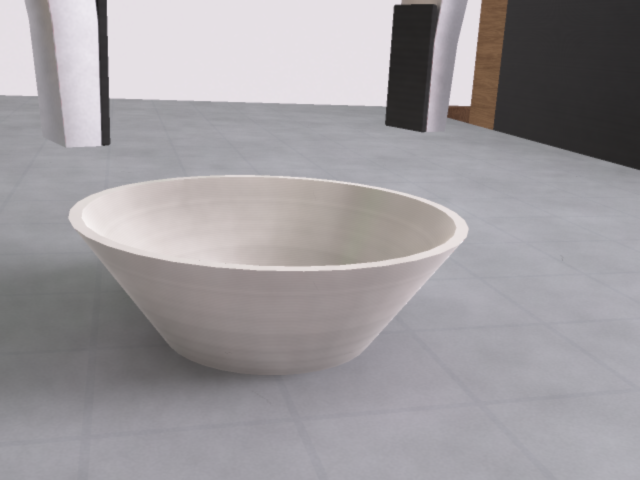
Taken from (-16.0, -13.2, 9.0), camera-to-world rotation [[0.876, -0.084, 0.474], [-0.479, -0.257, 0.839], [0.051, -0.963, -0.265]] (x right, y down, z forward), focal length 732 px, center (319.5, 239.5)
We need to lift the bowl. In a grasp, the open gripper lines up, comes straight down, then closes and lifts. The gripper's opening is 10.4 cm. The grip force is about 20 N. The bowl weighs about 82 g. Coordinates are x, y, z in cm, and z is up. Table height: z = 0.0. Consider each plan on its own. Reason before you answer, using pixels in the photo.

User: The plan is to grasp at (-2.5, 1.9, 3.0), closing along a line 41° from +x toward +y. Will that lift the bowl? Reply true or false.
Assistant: Open fingertips: (433, 330) and (494, 227)
Their height above the table: 3.0 cm
Way in: clear.
The fingers overlap it by 0.9 cm from their tips.
They meet a corner or a slope.
That's too steep for friction to hold.
Answer: false

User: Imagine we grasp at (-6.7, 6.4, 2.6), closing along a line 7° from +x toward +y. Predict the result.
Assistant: Open fingertips: (101, 275) and (394, 232)
Their height above the table: 2.6 cm
Way in: a finger hits the bowl at (105, 239).
Answer: A finger hits the bowl on the way in.
